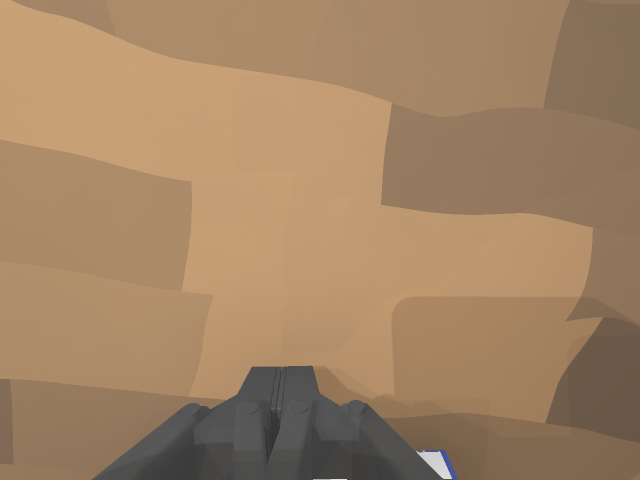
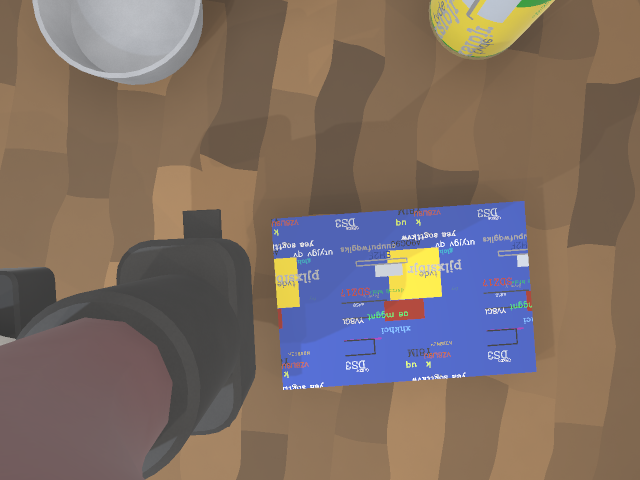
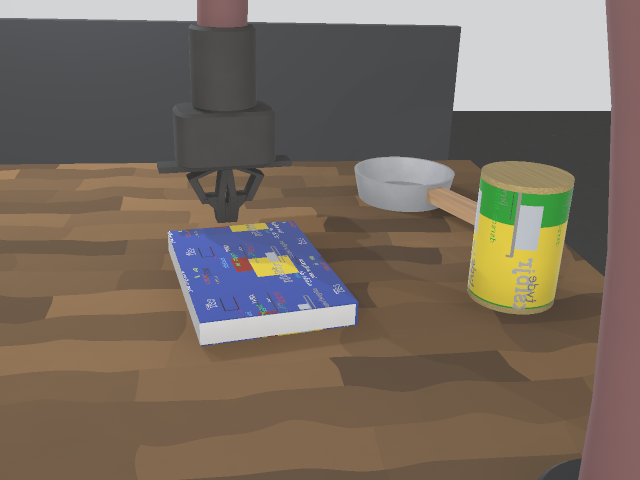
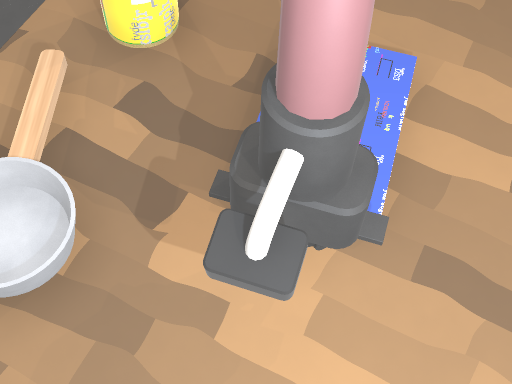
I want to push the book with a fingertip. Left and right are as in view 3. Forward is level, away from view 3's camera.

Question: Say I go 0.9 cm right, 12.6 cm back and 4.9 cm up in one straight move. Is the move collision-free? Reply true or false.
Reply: true
